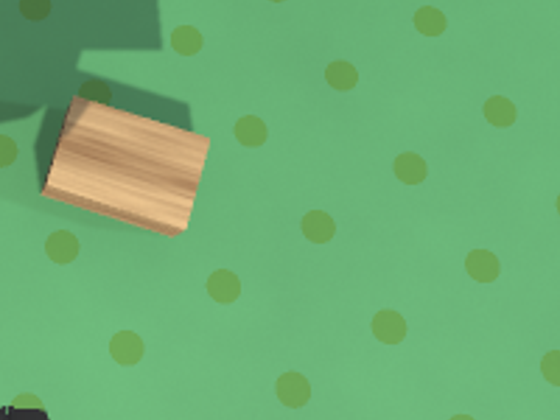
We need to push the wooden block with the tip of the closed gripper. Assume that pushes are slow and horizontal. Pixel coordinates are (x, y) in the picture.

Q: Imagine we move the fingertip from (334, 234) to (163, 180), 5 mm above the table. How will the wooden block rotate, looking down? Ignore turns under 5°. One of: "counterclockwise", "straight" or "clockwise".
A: straight
